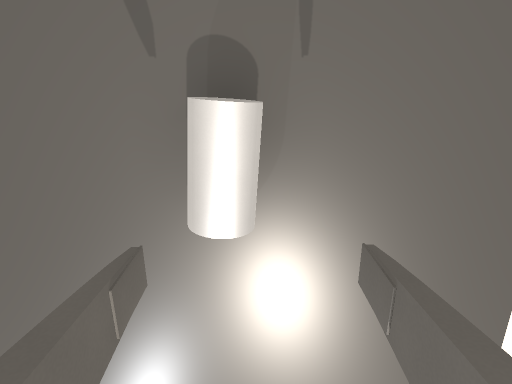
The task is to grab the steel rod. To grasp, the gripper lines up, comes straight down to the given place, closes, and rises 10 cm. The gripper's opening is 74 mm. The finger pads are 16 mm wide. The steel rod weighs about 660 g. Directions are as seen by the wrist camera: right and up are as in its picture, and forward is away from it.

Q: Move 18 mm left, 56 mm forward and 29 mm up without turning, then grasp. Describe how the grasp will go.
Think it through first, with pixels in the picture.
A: Open fingertips: (148, 184) and (290, 183)
Their height above the table: 34 mm
Way in: clear.
The fingers overlap it by 6 mm from their tips.
They meet a corner or a slope.
That's too steep for friction to hold.
Answer: It slips out of the fingers as they lift.
